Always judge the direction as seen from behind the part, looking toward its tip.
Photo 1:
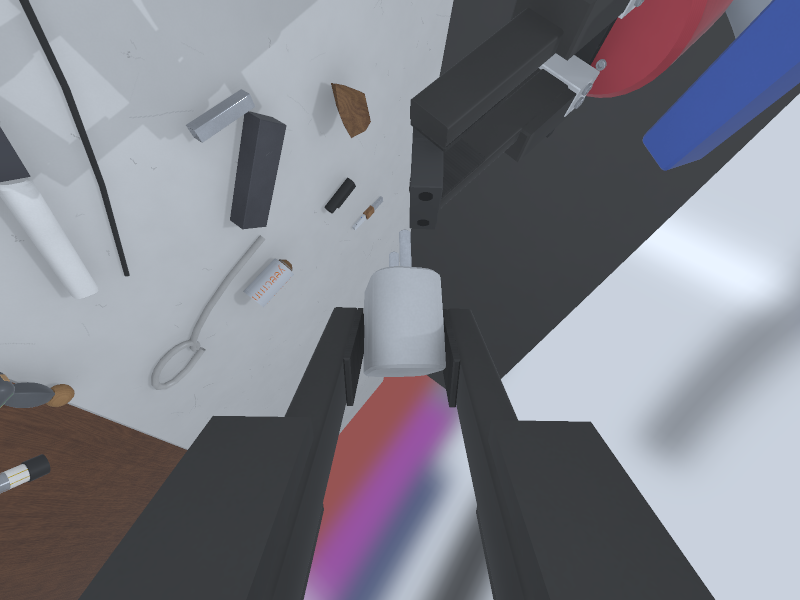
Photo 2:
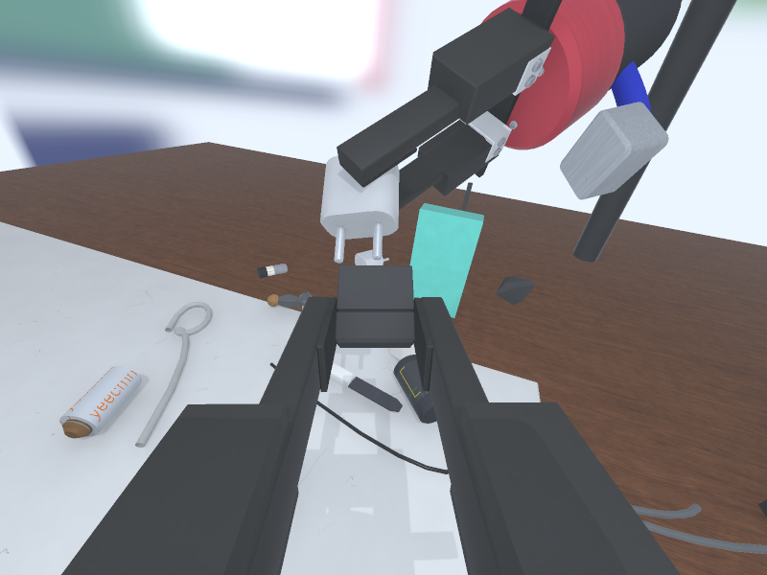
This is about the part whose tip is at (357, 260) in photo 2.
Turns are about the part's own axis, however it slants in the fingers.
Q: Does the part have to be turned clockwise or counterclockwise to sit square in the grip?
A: Counterclockwise

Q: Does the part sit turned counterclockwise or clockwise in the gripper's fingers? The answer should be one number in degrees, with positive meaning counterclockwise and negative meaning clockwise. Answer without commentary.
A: -14
